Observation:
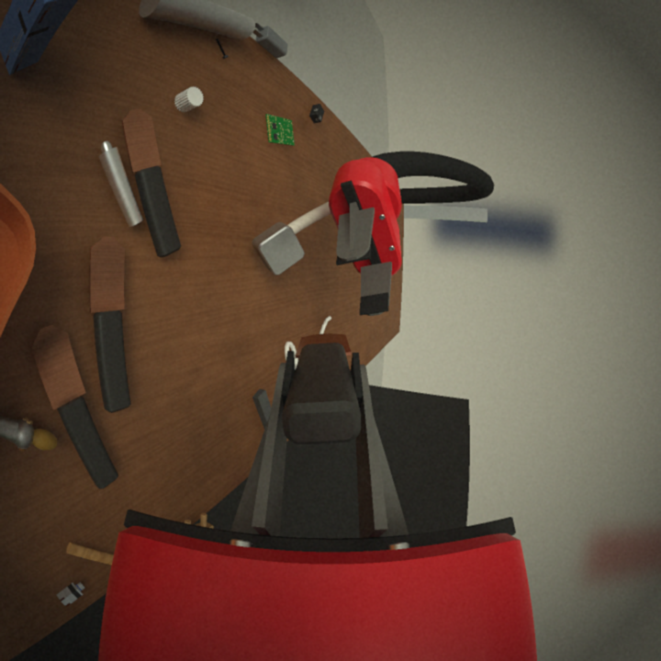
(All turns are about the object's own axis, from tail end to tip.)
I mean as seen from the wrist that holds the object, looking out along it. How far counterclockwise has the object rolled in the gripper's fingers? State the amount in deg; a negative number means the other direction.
+5
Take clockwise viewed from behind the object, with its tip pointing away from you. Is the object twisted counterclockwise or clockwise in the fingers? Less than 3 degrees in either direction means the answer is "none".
counterclockwise
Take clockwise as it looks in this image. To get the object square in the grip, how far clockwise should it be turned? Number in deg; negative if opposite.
+5
